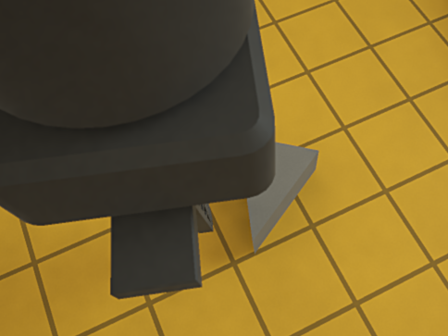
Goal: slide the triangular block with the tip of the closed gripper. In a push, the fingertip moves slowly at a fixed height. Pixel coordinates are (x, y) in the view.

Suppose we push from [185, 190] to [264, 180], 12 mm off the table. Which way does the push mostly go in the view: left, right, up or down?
right

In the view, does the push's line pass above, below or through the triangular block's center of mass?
Through it

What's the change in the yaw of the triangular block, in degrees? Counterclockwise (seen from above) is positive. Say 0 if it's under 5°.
0
